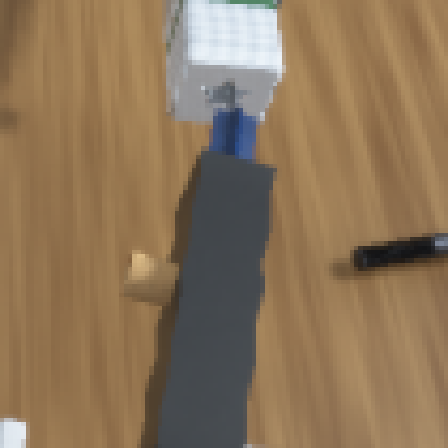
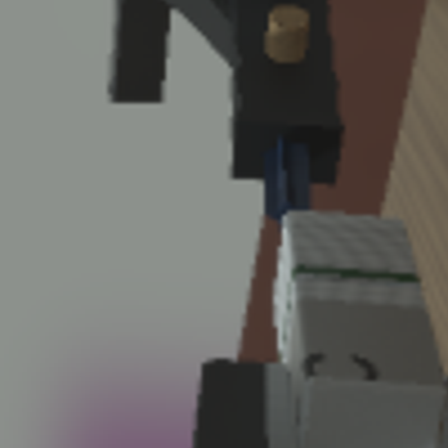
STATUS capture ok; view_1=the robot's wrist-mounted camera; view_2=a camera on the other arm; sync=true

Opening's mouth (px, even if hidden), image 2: (338, 260)
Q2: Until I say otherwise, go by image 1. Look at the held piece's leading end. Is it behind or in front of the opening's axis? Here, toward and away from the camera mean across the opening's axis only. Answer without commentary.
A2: In front
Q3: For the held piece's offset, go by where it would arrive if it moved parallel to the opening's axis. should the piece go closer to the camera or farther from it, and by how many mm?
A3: farther from the camera, 3.9 mm
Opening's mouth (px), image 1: (224, 96)
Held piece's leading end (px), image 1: (234, 117)
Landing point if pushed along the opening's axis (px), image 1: (231, 72)
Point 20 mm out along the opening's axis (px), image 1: (237, 248)
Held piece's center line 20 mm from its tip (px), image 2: (282, 91)
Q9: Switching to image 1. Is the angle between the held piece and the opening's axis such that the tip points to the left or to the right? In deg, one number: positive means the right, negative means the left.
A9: 9.6
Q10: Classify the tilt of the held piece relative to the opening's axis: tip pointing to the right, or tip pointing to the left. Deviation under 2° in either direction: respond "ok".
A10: Right
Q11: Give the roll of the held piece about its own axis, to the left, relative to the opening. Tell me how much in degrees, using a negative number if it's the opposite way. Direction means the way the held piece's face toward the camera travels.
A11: -1.3
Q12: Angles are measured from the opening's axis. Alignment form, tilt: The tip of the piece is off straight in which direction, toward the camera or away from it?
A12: The tip is off straight by 2.5° away from the camera.
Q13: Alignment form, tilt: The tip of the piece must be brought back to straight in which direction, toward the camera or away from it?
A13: The tip must be brought back 2.5° toward the camera.
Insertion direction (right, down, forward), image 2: [-0.04, 0.40, -0.92]
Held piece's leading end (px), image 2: (290, 217)
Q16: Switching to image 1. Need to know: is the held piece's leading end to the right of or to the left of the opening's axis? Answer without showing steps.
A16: Right
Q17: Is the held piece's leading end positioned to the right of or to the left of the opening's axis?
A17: Right
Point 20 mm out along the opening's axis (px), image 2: (319, 151)
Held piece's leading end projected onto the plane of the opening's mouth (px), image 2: (295, 254)
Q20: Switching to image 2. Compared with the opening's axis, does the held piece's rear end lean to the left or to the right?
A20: Right
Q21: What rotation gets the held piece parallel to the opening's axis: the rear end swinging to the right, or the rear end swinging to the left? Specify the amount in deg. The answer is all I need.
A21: 2.8° left
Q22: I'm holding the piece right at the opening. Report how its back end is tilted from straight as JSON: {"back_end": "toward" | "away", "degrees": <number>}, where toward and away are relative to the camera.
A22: {"back_end": "toward", "degrees": 9.6}
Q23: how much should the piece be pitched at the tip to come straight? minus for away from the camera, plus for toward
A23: +9.6°
